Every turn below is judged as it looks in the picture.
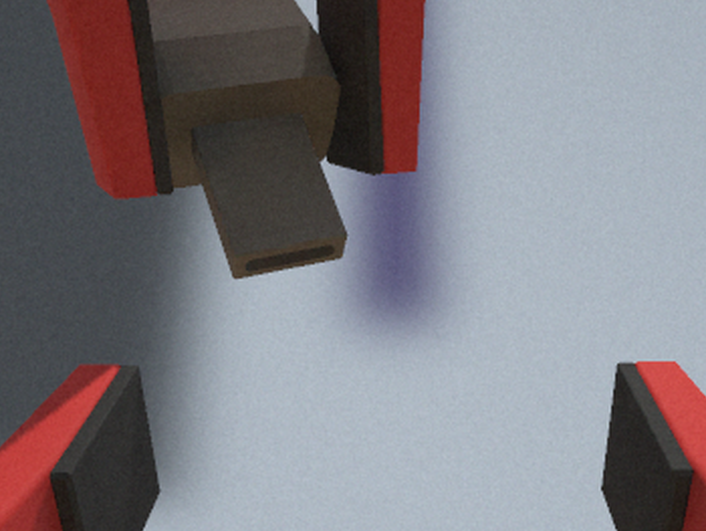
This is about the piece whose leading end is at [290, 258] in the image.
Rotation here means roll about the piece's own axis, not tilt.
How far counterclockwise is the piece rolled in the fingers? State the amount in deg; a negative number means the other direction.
5.5
